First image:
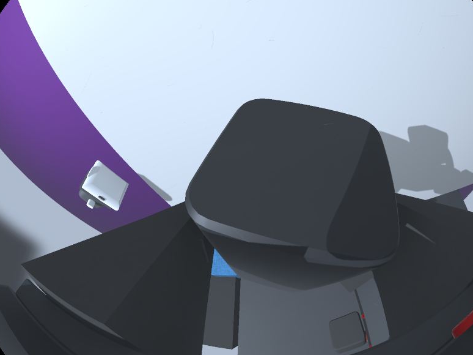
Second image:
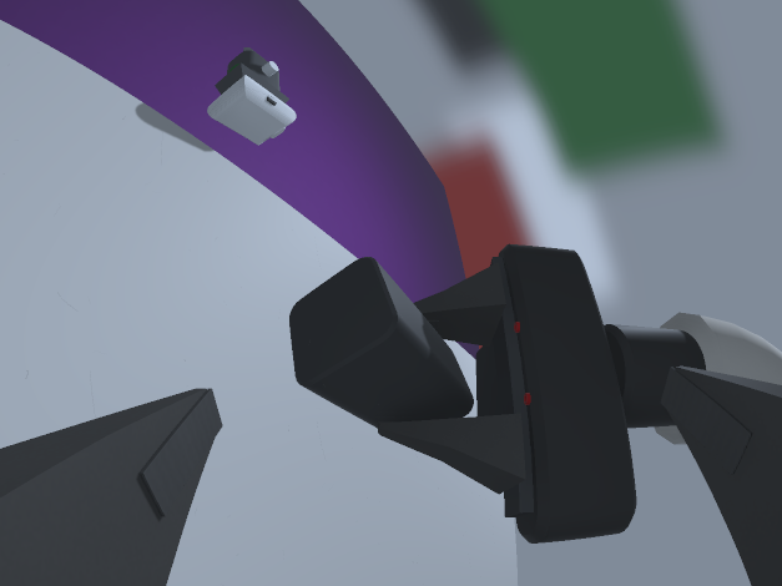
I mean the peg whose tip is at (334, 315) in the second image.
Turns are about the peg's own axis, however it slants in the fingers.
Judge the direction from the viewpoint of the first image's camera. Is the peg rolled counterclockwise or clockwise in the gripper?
clockwise
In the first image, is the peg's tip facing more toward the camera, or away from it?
away
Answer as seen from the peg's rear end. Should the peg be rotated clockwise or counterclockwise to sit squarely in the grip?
counterclockwise
